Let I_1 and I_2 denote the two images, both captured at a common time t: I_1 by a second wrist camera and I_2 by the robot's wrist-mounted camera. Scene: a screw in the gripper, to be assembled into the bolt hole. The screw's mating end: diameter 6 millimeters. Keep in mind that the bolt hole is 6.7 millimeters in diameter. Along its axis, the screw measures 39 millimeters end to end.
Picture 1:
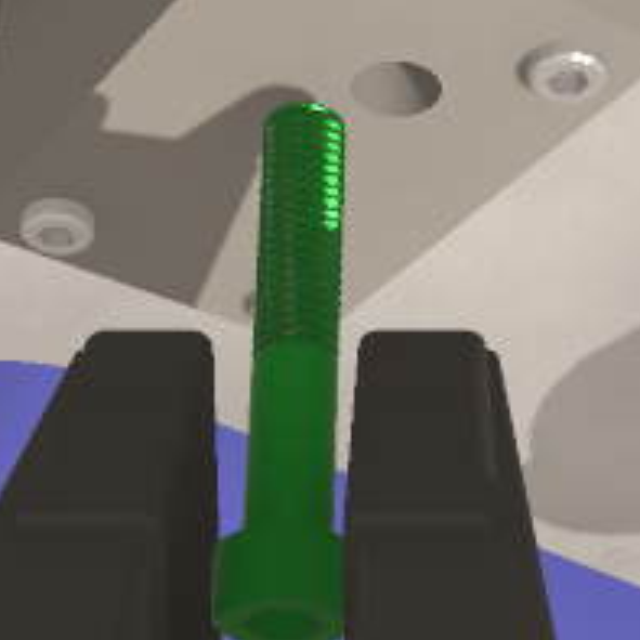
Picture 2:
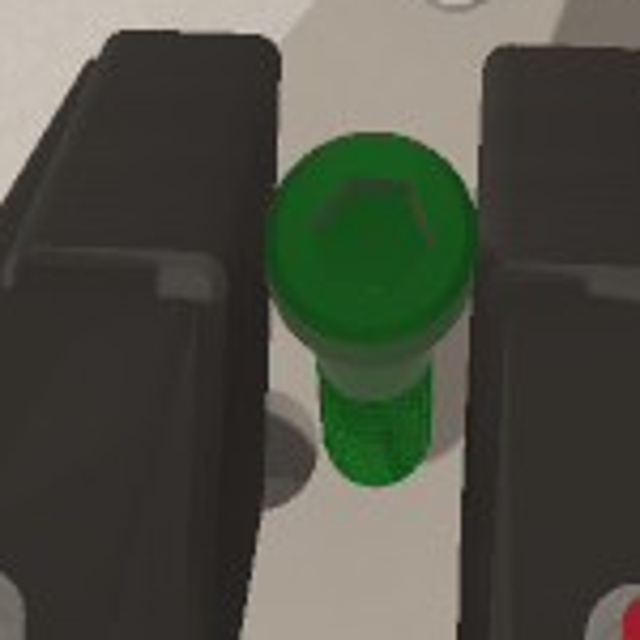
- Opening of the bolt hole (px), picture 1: [396, 89]
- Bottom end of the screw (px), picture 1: [305, 125]
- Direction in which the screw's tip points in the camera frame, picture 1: [0.00, -0.81, 0.58]
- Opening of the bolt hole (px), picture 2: [258, 449]
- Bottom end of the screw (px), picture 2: [377, 433]
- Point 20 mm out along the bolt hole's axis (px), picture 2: [240, 360]
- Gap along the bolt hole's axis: 3 mm
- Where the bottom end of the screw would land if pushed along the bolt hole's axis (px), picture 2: [377, 445]
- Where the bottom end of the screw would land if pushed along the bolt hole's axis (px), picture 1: [306, 92]

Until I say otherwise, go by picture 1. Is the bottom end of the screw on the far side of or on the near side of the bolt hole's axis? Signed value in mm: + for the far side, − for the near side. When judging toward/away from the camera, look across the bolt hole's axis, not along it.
+1

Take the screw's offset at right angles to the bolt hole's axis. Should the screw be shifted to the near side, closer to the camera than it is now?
Yes
